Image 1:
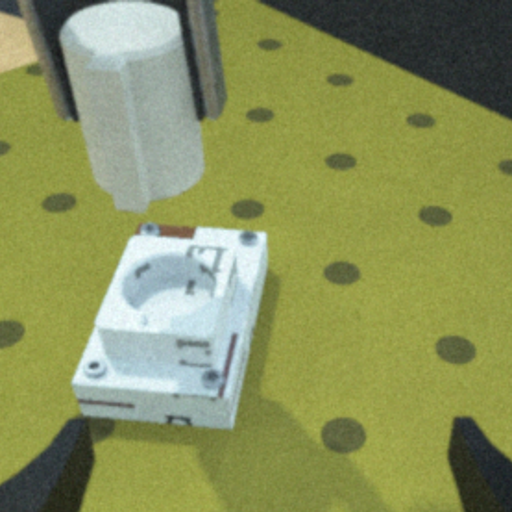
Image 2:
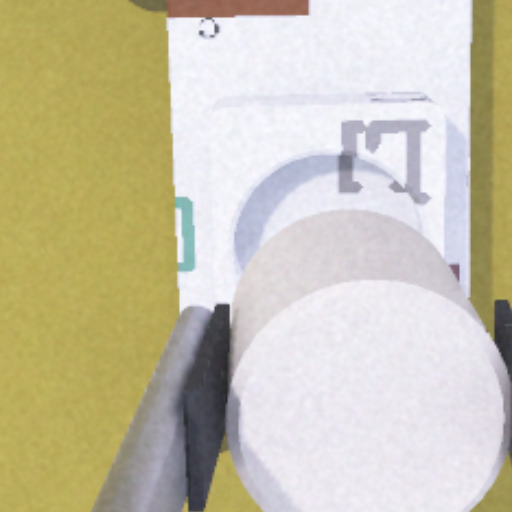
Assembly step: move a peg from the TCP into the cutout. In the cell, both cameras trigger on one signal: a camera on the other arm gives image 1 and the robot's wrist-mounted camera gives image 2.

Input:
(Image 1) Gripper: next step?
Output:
It's lined up and straight, so push it straight in.

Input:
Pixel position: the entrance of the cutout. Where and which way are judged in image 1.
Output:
[169, 282]

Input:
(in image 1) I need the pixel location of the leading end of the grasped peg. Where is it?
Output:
[150, 172]

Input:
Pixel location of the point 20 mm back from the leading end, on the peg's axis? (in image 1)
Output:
[136, 92]

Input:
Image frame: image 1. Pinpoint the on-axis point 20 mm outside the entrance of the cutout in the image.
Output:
[159, 224]

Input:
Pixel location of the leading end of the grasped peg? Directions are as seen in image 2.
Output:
[346, 320]

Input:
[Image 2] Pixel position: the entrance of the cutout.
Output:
[329, 250]

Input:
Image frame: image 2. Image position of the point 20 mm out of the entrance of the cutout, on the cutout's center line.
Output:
[338, 286]

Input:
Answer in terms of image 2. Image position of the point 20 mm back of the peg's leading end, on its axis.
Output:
[360, 375]

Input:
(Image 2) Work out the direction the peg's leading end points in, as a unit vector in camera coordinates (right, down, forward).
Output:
[-0.07, -0.23, 0.97]

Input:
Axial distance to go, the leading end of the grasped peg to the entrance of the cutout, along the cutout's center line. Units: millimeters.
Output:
35 mm

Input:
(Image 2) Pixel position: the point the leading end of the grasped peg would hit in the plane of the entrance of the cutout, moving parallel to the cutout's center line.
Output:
[329, 249]

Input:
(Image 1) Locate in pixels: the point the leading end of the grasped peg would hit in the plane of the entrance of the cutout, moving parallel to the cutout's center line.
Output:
[169, 282]
